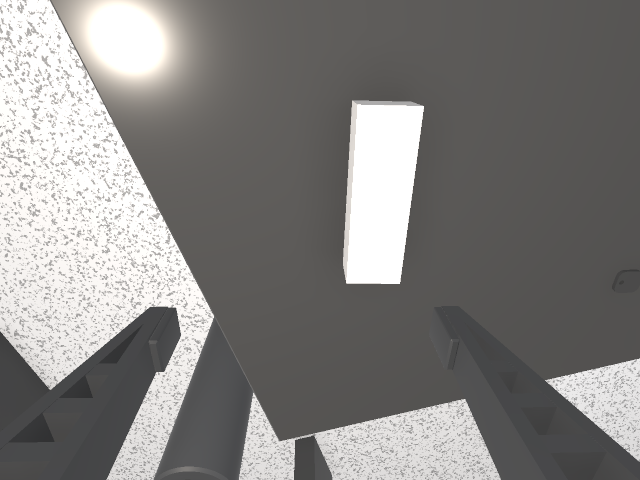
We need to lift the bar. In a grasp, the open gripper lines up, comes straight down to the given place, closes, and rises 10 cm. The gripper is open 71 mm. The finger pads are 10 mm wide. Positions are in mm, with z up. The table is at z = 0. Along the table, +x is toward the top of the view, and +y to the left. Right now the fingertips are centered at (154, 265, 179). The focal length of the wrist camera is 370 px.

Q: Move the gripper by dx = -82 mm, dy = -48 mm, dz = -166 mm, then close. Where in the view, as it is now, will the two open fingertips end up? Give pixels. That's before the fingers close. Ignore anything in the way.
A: (324, 272) and (414, 272)

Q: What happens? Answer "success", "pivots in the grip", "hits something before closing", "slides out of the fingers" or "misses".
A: success

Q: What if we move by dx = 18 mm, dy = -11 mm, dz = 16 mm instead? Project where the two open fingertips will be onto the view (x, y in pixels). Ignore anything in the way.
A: (193, 301) and (511, 301)

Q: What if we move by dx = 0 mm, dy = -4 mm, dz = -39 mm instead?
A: (223, 255) and (411, 255)

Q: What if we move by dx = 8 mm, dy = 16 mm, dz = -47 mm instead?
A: (172, 229) and (357, 230)

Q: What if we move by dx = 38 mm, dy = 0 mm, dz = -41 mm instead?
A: (199, 154) and (408, 156)
